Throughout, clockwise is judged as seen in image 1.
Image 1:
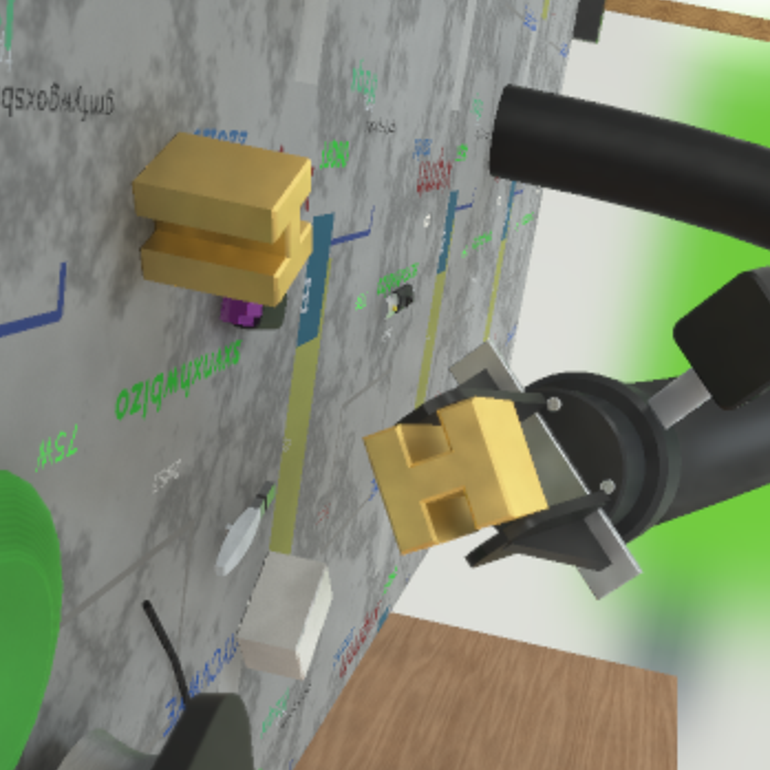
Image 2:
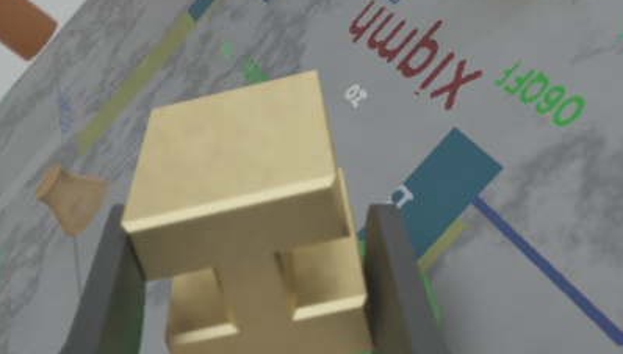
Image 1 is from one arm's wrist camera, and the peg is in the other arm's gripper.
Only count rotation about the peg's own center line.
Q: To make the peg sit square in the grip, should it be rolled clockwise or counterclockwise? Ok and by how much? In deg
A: 15 degrees counterclockwise
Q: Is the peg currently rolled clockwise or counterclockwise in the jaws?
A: clockwise
